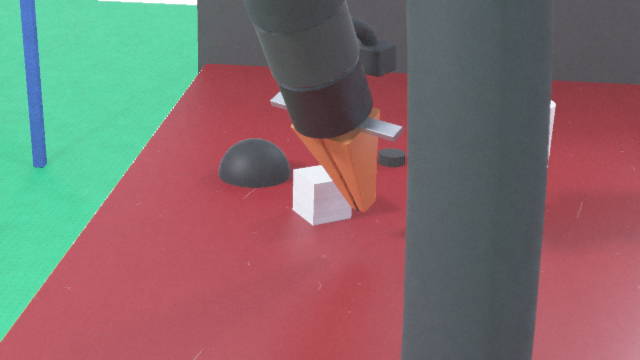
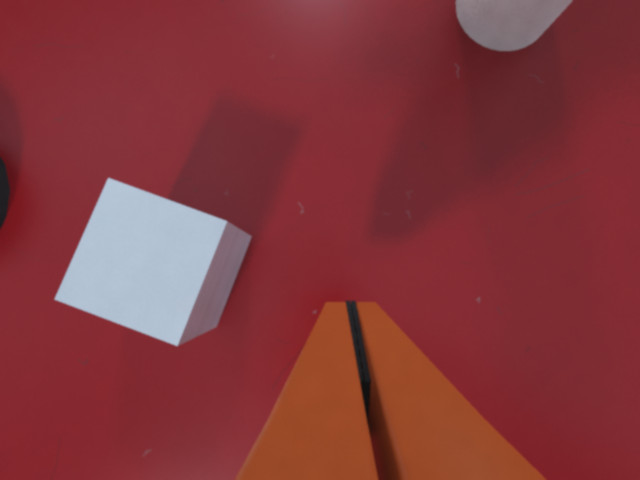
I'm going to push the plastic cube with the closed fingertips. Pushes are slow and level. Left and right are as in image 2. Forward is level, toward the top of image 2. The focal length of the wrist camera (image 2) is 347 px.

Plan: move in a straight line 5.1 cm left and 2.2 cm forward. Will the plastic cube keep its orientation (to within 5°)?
No

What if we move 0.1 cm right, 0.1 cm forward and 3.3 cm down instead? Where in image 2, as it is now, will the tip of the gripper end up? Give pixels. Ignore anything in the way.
(344, 309)

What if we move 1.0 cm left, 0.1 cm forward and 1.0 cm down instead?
(319, 315)

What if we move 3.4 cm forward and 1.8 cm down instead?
(344, 224)
